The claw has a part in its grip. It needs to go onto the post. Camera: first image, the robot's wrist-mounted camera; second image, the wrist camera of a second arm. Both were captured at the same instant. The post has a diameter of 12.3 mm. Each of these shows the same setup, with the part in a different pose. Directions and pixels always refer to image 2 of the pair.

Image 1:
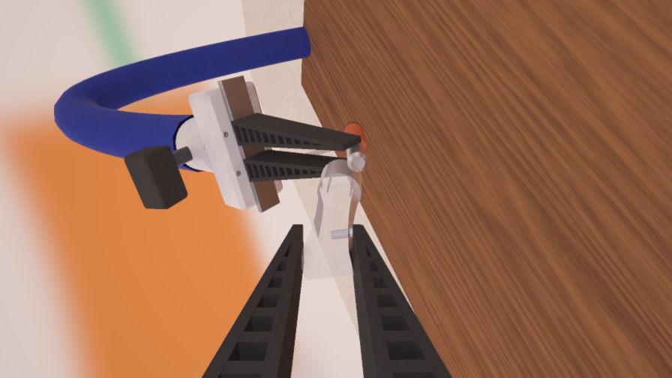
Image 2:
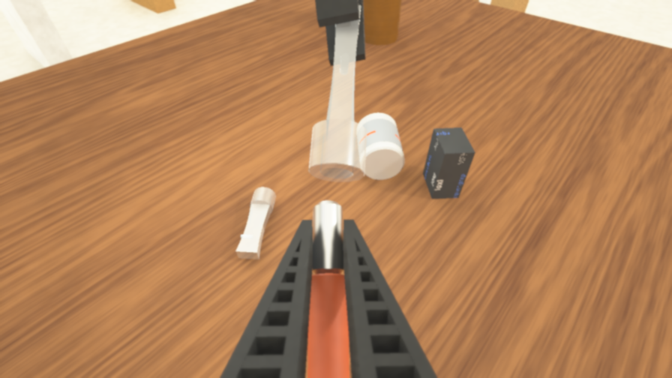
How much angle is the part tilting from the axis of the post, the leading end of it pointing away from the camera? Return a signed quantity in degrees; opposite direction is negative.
5
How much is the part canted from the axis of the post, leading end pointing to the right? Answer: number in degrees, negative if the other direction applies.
-5
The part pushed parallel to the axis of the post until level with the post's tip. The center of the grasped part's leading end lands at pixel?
(336, 195)

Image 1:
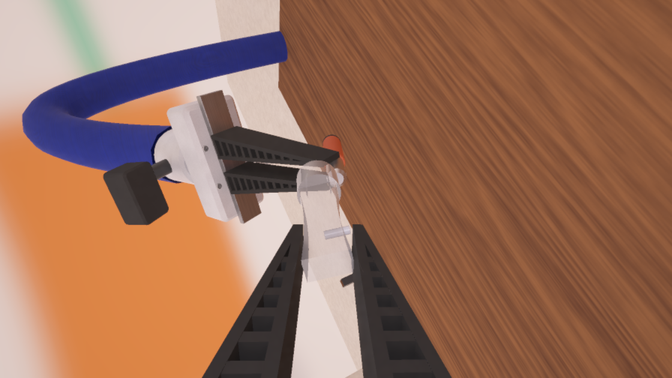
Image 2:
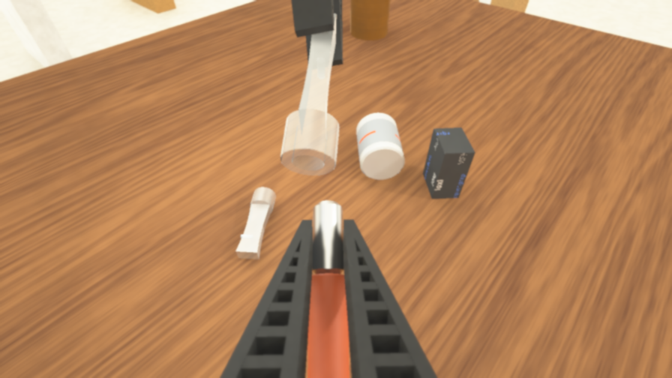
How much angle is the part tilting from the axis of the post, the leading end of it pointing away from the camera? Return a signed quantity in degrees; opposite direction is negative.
-2
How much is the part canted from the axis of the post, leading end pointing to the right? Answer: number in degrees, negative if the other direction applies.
-5
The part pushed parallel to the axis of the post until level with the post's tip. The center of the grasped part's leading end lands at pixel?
(307, 195)

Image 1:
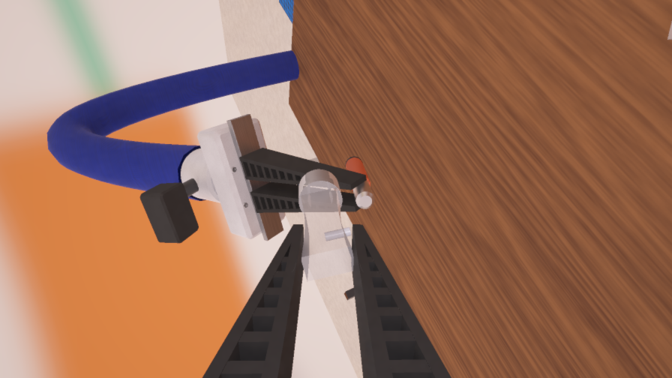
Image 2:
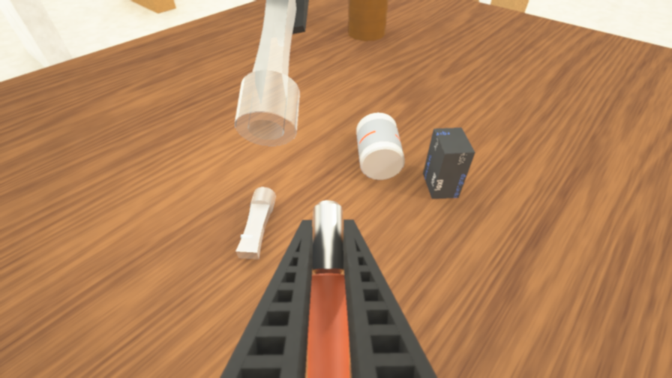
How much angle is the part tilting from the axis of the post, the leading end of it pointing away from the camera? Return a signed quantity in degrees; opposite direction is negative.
-2
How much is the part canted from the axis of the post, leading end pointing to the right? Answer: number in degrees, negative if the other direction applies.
-2
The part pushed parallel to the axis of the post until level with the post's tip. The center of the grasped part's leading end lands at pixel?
(262, 179)

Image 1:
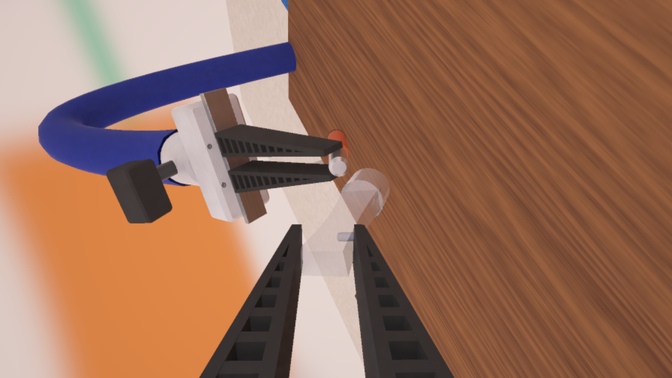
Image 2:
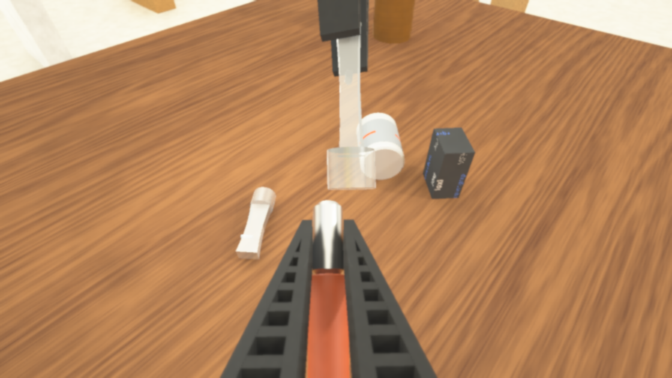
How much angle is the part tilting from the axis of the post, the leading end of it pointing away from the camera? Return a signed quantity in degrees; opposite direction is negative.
20
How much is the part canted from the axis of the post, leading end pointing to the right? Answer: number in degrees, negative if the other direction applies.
0
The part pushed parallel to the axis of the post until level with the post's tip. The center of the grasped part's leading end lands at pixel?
(352, 214)

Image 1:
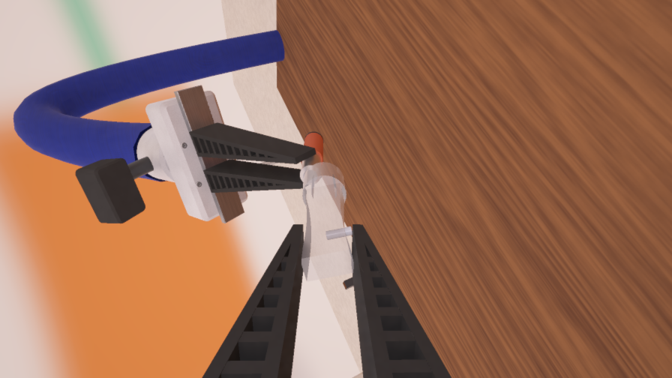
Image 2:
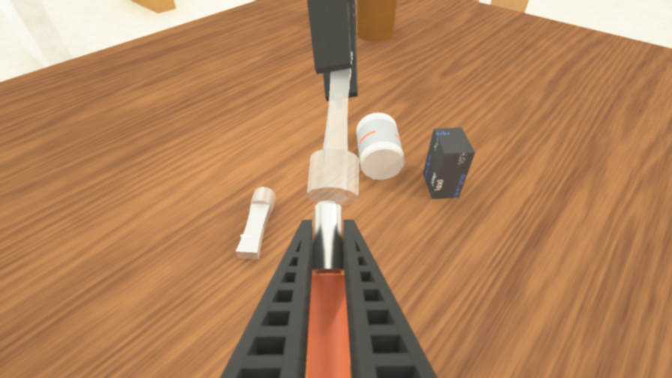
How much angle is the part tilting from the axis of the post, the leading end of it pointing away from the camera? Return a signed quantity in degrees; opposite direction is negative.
-1
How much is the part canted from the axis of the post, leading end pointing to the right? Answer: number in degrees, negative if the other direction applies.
-4
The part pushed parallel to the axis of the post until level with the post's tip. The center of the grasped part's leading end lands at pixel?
(332, 209)

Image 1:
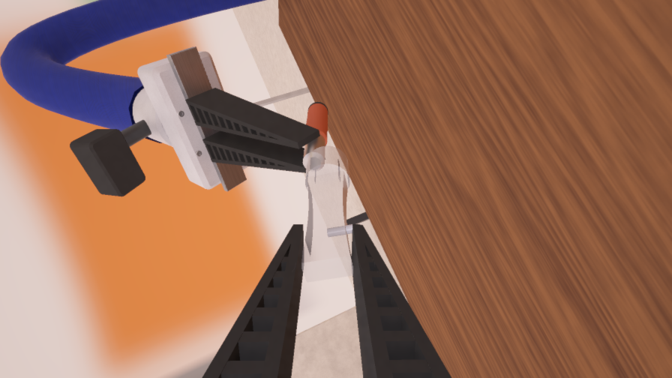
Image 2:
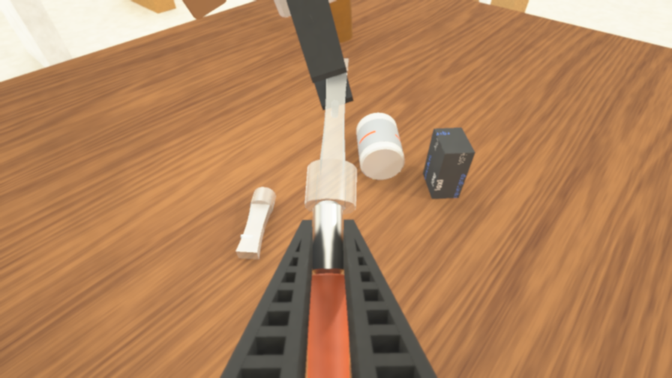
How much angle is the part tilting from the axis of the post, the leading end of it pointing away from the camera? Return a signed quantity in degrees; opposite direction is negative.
0
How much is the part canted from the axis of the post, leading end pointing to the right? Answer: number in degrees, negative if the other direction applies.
-3
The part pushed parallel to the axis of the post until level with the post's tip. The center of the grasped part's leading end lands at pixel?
(330, 209)
